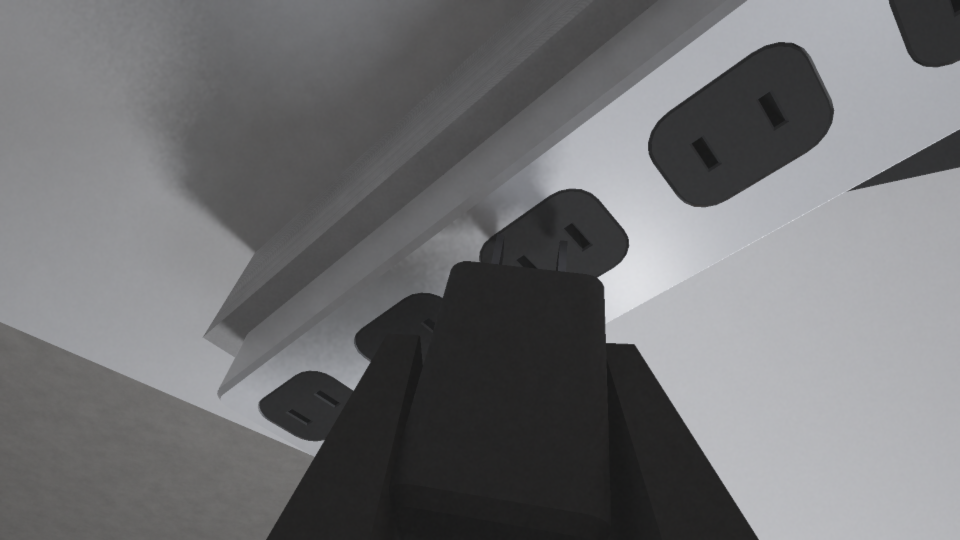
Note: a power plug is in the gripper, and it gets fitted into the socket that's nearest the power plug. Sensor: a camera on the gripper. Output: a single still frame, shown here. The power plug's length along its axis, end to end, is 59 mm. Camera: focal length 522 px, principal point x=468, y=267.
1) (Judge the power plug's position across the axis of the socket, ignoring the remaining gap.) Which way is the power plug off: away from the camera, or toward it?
toward
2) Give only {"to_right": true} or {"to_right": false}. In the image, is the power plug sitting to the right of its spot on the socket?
{"to_right": false}
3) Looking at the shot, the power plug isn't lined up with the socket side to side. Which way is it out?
Left
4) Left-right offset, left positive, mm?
4.4 mm
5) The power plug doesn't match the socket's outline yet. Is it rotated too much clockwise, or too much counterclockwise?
It's rotated too much clockwise.
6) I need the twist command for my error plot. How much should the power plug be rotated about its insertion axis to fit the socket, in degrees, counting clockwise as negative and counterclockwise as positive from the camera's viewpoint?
42°
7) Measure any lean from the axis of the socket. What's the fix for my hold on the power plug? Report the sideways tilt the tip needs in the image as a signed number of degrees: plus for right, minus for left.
-9°
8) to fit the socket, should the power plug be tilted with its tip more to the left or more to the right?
left
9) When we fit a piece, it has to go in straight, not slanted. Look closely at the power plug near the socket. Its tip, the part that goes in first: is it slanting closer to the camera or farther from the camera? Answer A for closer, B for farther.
A
